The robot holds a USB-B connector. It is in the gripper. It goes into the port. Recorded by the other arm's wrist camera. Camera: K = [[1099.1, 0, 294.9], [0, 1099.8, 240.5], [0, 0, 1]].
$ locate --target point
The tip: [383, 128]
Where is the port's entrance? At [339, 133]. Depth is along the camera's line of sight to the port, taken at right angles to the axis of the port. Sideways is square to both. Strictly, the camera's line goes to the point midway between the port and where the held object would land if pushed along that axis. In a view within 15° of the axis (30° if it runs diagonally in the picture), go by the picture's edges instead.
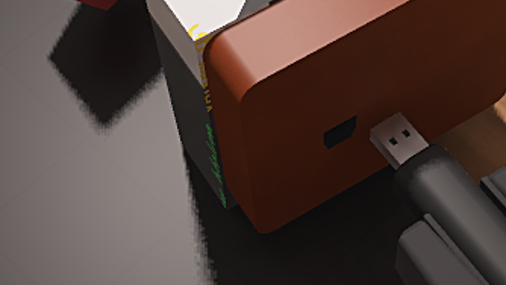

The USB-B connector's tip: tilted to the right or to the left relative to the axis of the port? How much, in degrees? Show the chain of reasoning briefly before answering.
Tip at [383, 128]
30 mm back along its center line: [467, 225]
If it were straight, that would be at [462, 228]
The difference has a component of 5.8 px to the right
At about 4.7 px/mm, that's 5.8 / 4.7 = 1.2 mm
Its rear end leans asin(1.2 / 30) = 2° that way, so its tip points to the left
=> Left, 2°
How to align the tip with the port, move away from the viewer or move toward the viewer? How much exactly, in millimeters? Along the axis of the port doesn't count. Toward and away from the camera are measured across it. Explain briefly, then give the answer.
Tip at [383, 128], port at [339, 133]
Gap along the axis ≈ 3.0 mm
Pushed straight in, it lands at [376, 118]
Its miss has a component of 10.9 px away from the viewer
Scale that way ≈ 1.94 px/mm
Offset = 10.9 / 1.94 = 5.6 mm
=> Toward, 5.6 mm
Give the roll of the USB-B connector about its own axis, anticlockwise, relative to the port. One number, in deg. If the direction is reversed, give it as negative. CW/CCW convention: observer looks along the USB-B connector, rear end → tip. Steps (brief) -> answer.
Across its tip, its midline runs from [369, 137] to [397, 119]
Matched to the port, that would run from [369, 137] to [397, 119]
So it's rolled about 0°
=> 0
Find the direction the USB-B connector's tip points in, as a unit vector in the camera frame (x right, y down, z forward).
[-0.57, -0.73, 0.38]
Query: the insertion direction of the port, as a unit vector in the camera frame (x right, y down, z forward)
[-0.53, -0.75, 0.39]
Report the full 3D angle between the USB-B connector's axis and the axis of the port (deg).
2°
